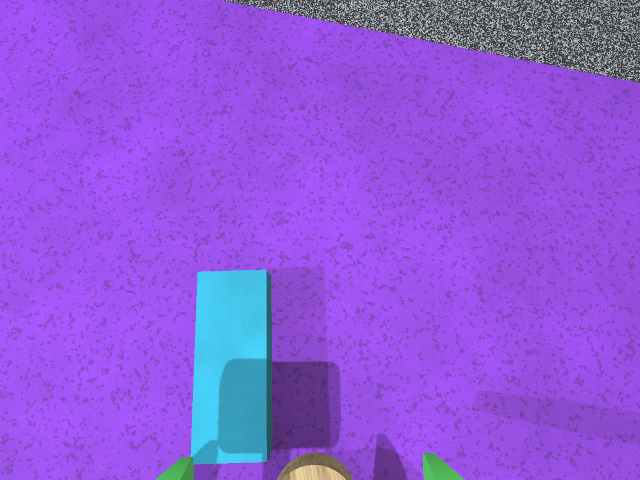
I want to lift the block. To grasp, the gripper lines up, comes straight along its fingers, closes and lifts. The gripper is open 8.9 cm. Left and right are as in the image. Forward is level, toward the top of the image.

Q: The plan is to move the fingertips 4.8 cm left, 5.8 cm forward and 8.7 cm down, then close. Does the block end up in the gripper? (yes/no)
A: yes

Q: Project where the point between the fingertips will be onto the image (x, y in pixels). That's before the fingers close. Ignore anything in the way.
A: (236, 322)

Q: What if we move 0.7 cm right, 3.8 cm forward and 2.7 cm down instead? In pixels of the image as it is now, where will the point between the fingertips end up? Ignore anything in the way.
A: (325, 360)

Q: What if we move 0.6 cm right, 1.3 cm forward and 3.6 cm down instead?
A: (323, 414)

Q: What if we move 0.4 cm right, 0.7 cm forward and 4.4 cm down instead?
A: (319, 424)

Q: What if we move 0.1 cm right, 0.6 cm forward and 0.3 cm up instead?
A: (310, 448)

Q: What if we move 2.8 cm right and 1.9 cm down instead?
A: (374, 452)

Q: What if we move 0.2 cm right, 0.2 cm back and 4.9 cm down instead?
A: (316, 441)

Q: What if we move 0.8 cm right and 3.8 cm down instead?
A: (328, 442)
